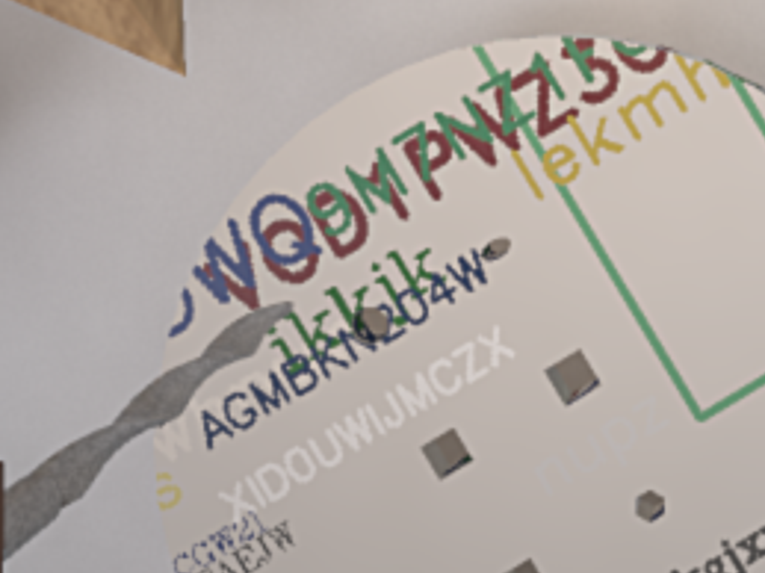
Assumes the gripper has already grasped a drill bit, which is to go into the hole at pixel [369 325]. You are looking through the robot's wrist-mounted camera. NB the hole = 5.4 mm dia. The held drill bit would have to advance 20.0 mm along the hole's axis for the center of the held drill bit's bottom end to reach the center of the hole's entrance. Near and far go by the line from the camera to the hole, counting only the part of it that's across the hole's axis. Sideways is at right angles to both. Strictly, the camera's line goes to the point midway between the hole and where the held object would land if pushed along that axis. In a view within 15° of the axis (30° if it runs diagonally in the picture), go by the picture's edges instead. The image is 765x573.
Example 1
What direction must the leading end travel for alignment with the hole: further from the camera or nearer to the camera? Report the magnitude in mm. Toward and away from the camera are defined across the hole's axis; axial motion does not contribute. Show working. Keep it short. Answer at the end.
Leading end at [277, 312], hole at [369, 325]
Gap along the axis ≈ 20.0 mm
Pushed straight in, it lands at [371, 243]
Its miss has a component of 53.5 px nearer to the camera
Scale that way ≈ 6.99 px/mm
Offset = 53.5 / 6.99 = 7.7 mm
Final answer: 7.7 mm further

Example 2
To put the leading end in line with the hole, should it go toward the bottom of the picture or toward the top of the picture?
down

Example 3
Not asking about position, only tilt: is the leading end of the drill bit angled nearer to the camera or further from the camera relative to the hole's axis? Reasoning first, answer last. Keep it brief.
If it were straight, the drill bit would be seen about 40° from end-on
It's seen about 38° from end-on
Its tail end leans 40 - 38 = 2° nearer to the camera, so its leading end points further from the camera
Final answer: further

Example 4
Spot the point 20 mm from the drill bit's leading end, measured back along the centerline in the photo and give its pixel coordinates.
[138, 420]

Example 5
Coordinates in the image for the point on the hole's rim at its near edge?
[384, 313]

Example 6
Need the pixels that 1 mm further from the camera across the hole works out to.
7.0

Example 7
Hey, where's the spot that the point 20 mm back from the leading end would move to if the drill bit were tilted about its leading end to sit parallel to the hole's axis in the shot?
[129, 420]
